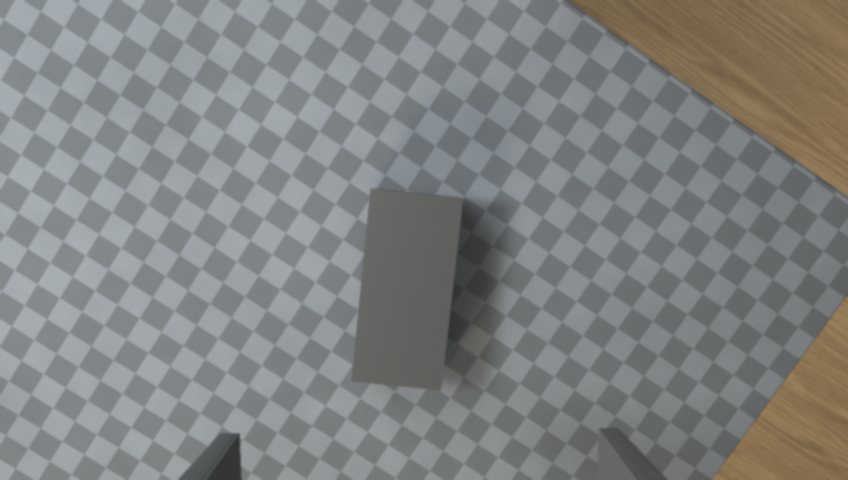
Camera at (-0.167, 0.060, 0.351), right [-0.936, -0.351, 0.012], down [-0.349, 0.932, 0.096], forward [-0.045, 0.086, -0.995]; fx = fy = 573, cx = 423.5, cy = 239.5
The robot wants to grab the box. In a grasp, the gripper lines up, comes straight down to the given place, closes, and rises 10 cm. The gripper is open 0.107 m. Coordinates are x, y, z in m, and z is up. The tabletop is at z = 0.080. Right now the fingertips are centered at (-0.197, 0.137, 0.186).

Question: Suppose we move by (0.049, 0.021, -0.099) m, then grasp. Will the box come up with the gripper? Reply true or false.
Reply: false
